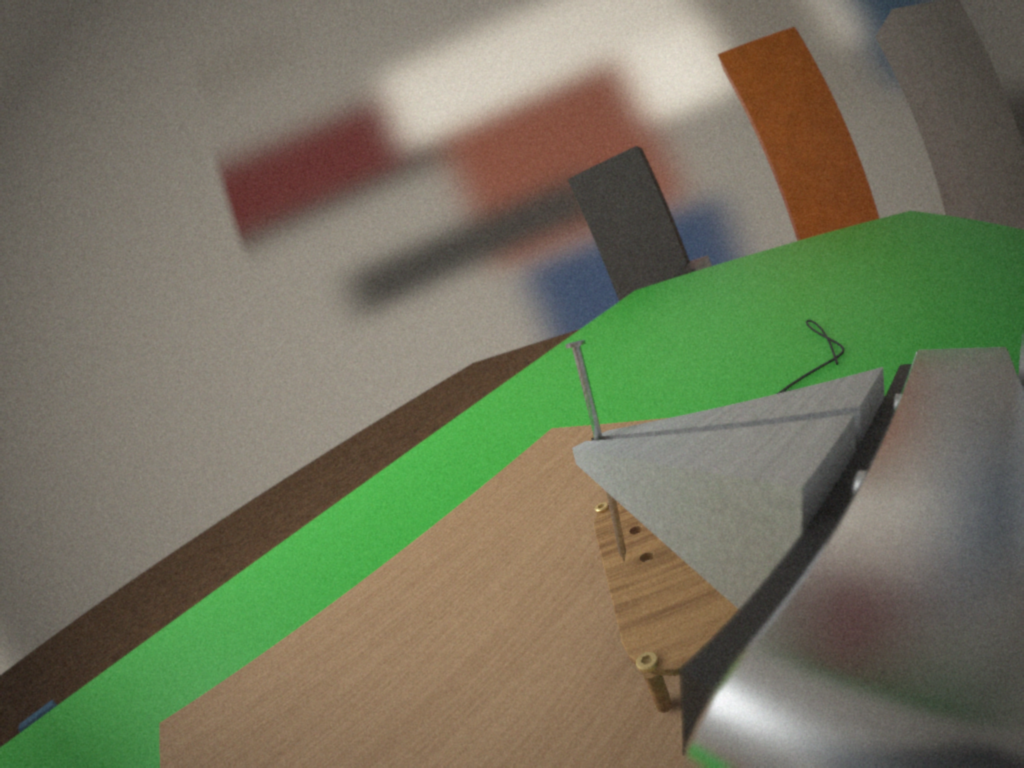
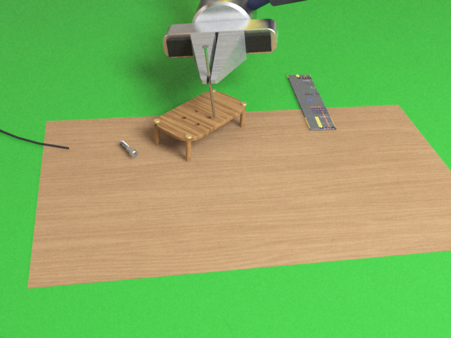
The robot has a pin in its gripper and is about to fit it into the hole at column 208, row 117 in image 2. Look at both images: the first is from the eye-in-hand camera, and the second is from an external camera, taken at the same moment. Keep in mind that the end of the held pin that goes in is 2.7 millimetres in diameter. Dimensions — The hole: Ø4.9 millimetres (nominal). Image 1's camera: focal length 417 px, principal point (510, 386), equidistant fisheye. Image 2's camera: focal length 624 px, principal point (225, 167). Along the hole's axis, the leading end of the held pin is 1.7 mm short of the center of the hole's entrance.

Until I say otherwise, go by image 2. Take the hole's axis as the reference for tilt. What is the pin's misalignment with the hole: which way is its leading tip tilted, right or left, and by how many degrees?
Right, 9 degrees
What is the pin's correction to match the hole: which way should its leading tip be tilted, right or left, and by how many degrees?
Left, 9 degrees
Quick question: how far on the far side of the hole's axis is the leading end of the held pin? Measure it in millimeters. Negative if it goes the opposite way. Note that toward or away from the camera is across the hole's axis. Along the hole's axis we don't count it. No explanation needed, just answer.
-5.1
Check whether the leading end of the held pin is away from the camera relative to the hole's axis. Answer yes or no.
no
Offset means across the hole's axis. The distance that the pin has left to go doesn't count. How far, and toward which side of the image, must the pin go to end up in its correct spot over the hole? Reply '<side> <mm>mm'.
left 5.9mm
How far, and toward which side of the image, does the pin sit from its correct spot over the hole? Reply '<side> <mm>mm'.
right 5.9mm
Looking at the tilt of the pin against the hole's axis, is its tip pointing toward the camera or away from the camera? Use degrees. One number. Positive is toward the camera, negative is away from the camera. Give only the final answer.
+1
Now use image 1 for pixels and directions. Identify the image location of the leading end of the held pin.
(624, 560)
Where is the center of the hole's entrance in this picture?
(646, 556)
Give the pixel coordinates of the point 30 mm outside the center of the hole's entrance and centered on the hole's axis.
(622, 487)
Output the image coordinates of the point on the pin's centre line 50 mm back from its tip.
(595, 425)
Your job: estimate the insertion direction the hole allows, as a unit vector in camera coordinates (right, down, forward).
[0.39, 0.90, 0.20]
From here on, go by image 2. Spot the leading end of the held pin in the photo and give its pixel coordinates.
(214, 118)
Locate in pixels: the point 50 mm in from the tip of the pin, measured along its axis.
(208, 71)
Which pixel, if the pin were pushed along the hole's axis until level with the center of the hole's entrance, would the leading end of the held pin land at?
(214, 120)
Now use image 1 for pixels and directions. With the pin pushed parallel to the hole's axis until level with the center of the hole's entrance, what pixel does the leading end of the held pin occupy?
(625, 564)
